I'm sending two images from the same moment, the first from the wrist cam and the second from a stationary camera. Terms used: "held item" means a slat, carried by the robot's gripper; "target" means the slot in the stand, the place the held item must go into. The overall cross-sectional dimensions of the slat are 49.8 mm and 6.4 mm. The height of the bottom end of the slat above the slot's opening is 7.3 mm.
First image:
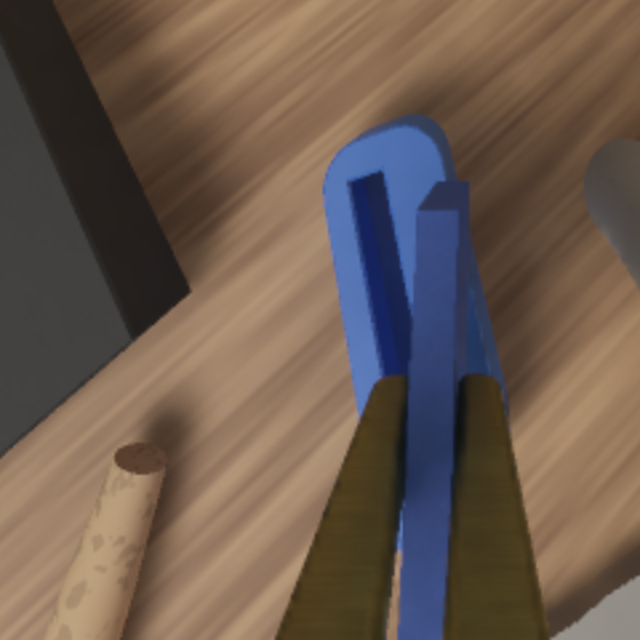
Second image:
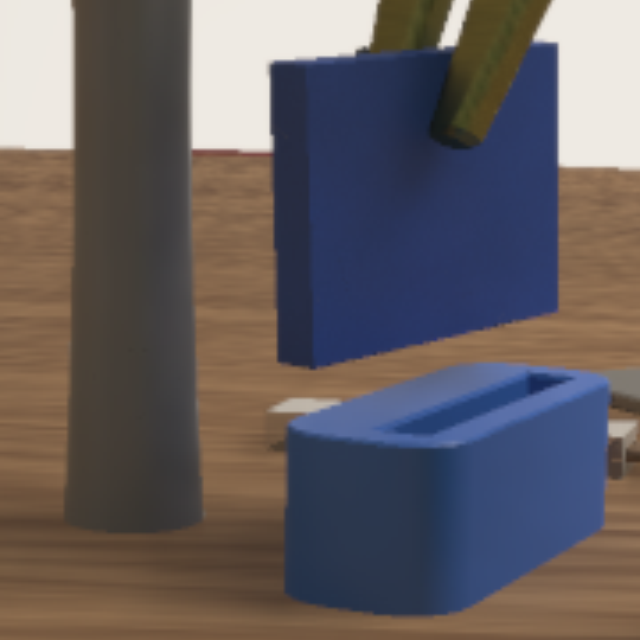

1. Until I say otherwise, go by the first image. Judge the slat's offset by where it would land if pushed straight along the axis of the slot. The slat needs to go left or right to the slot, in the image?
Left
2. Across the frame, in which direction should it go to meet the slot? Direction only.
left
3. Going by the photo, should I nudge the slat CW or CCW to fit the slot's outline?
Nudge it 16.8° CCW.
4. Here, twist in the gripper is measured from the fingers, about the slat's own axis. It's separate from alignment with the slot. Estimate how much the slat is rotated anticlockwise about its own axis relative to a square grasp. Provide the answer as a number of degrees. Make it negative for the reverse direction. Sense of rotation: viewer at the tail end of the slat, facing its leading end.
0.0
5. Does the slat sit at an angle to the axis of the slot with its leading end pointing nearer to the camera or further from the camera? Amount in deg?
3.3° further
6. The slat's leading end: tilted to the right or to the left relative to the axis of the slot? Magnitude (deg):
1.3° right
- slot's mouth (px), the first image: [394, 326]
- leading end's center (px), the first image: [448, 346]
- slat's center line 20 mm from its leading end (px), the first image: [440, 386]
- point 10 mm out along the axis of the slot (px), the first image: [386, 347]
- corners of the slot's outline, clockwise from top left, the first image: [349, 182], [382, 170], [445, 493], [407, 509]
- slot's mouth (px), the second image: [481, 401]
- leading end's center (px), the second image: [425, 336]
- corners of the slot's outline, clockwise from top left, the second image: [376, 429], [528, 372], [572, 377], [426, 435]
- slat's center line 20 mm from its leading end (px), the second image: [423, 189]
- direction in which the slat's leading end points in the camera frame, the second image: [0.00, 0.97, 0.25]
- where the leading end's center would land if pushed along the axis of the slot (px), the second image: [424, 389]
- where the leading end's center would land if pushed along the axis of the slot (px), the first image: [451, 331]
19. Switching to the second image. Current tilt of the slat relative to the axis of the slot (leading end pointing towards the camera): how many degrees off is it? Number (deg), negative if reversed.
-2.8
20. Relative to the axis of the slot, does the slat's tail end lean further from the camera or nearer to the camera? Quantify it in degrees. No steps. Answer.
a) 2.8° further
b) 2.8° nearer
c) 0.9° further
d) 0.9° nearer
b
